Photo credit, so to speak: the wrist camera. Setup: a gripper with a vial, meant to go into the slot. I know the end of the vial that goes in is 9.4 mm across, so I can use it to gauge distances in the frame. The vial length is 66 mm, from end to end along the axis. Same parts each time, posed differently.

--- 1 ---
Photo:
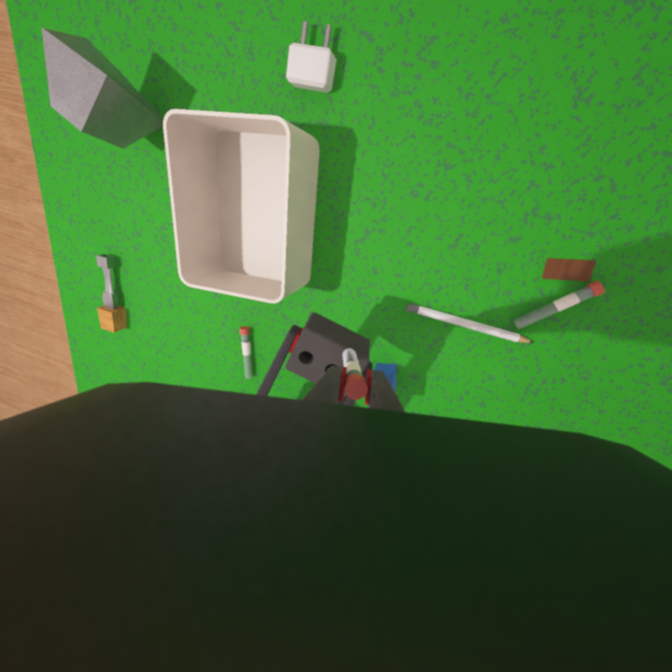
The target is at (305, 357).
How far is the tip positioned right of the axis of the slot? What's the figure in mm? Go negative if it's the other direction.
+29.2

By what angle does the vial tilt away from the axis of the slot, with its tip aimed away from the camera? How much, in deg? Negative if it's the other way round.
+16
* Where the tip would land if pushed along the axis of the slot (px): (349, 353)

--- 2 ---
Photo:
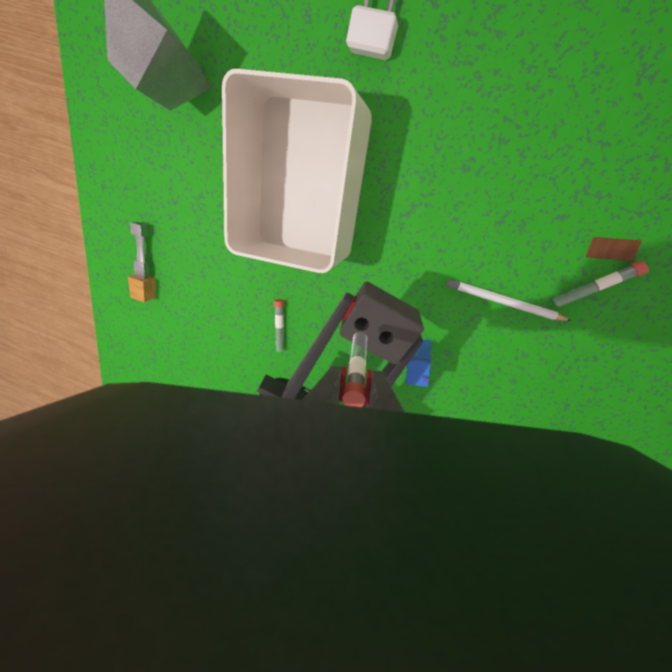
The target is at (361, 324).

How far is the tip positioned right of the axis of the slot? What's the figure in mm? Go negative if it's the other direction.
0.0

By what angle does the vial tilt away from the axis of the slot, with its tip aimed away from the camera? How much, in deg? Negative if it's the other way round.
0
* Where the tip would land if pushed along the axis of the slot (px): (361, 324)

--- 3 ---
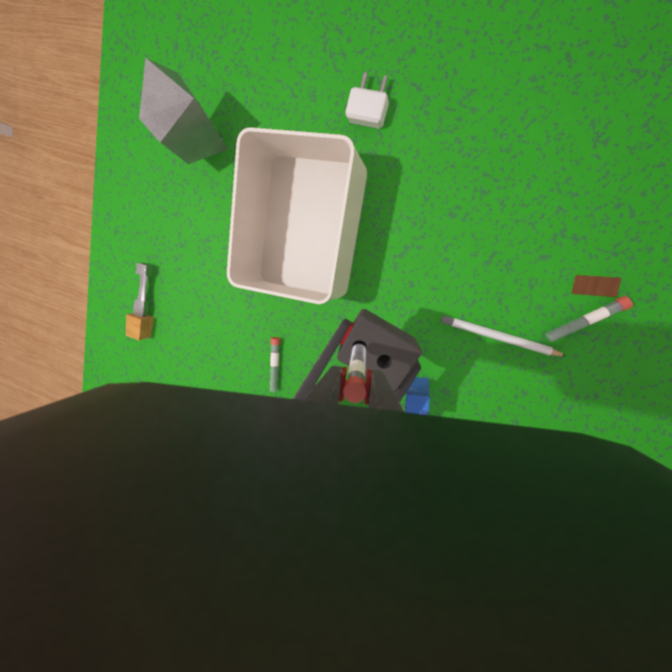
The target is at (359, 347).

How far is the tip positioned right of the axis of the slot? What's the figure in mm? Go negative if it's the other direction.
0.0

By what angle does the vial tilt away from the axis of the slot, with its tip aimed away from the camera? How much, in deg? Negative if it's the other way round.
0
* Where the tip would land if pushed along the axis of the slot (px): (359, 344)

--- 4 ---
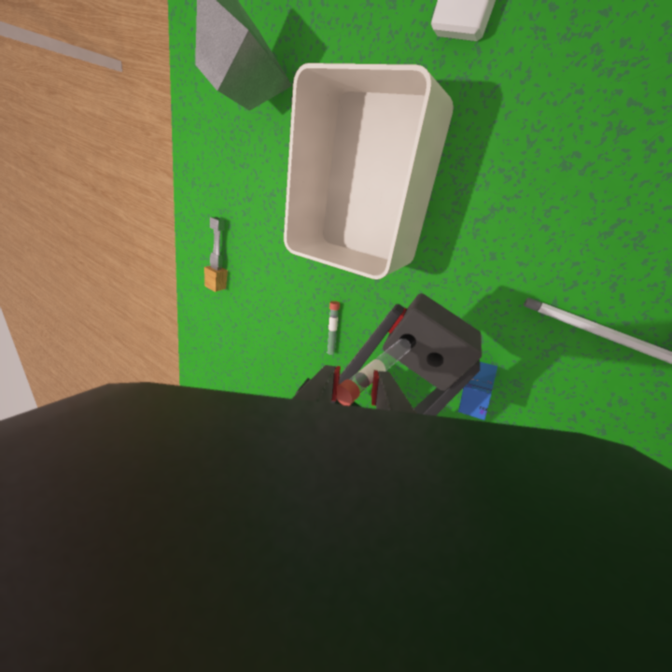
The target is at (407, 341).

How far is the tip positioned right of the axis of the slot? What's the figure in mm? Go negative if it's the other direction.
-0.9

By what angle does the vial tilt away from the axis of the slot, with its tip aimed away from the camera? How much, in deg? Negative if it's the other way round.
-4
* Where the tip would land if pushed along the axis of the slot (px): (405, 342)

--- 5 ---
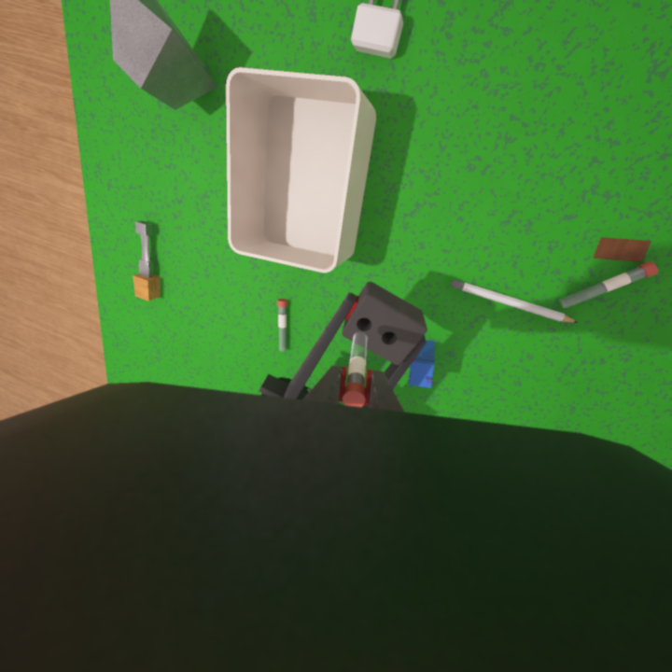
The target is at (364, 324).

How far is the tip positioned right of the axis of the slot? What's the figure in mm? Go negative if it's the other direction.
-1.5

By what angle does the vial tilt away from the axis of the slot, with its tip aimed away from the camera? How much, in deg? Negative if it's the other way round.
0
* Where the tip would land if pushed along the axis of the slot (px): (362, 325)

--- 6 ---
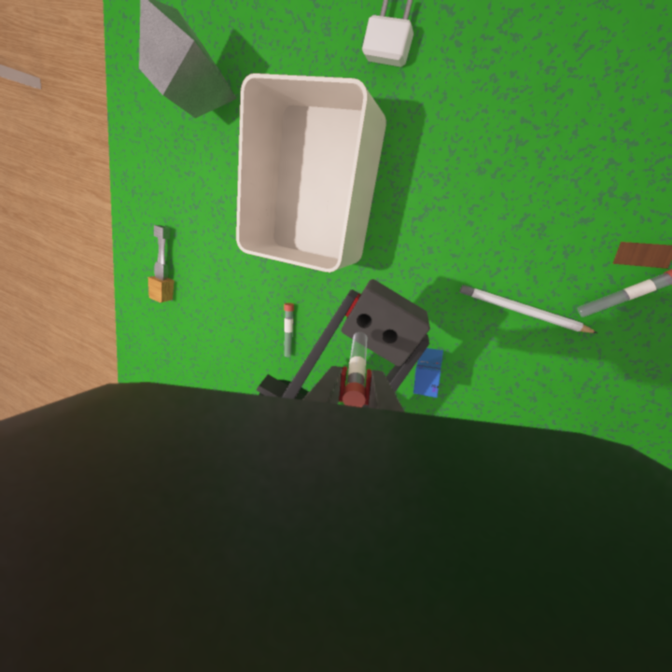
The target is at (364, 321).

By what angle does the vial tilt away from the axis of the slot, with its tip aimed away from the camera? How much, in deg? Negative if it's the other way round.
-3
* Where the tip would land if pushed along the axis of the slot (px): (362, 330)

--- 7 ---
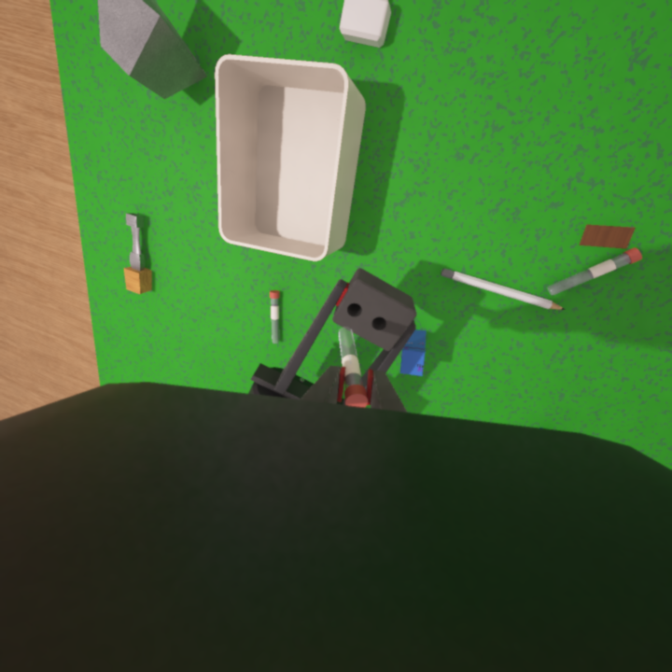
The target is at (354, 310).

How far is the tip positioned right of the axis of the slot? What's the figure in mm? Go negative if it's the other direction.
-3.6

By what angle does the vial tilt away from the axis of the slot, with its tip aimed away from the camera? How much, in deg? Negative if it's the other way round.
-3
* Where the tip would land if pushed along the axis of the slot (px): (348, 316)

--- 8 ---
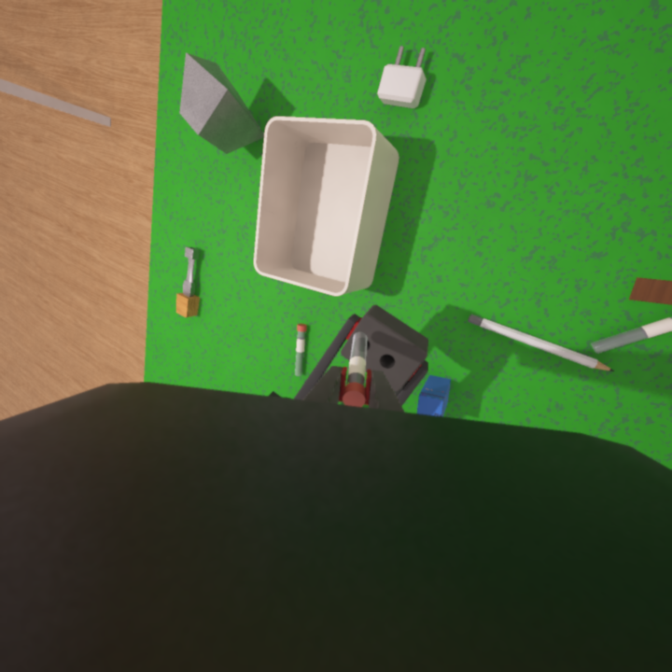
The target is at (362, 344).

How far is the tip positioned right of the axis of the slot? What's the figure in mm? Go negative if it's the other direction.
+0.7

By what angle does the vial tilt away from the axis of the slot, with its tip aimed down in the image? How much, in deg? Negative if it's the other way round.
-9
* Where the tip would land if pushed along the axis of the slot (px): (363, 332)
